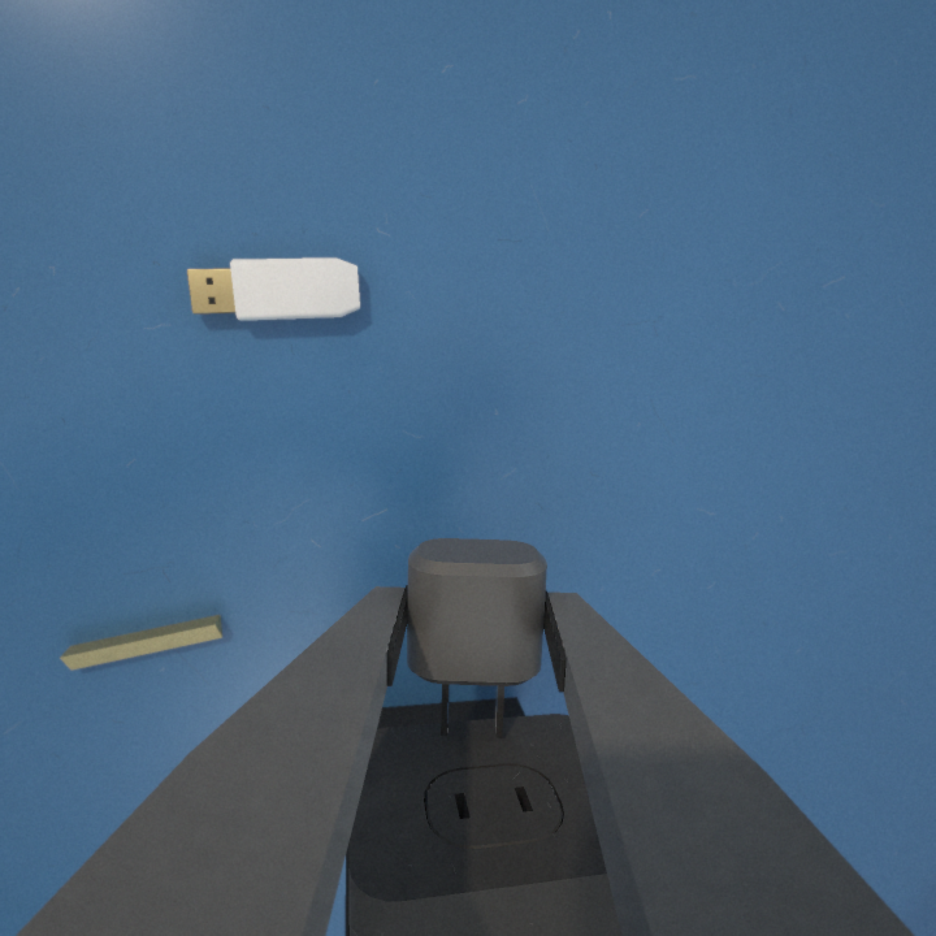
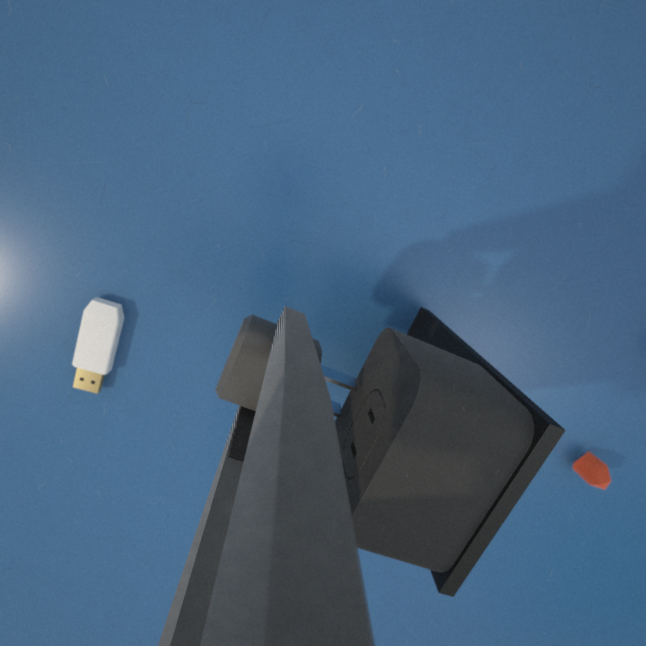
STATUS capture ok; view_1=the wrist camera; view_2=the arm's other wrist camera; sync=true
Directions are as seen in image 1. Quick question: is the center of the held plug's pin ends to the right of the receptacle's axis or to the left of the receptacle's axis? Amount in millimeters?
left, 5.3 mm
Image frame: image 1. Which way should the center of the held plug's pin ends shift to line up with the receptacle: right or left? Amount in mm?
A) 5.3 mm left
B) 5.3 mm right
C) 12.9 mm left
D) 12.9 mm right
B
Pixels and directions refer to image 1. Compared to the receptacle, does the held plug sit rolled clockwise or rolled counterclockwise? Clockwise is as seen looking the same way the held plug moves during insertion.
clockwise
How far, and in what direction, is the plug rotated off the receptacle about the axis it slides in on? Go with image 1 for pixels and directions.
11 degrees clockwise
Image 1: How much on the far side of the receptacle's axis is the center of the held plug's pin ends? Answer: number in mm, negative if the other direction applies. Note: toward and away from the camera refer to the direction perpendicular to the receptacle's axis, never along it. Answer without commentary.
21.5
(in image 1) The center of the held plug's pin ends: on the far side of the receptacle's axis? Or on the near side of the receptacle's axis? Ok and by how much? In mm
far side, 21.5 mm
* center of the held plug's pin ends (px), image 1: x=471, y=729
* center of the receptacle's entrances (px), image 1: x=493, y=802
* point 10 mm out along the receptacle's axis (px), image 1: x=495, y=758
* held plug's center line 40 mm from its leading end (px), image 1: x=477, y=569
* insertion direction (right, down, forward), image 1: [-0.03, 0.98, 0.20]
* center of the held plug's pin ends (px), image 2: x=348, y=398
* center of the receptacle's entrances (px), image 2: x=362, y=432
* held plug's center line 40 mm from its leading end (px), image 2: x=242, y=358
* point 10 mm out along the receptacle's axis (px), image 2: x=332, y=422
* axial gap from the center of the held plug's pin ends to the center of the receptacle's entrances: 1.3 mm
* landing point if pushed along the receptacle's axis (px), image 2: x=351, y=399
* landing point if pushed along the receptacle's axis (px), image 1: x=471, y=734
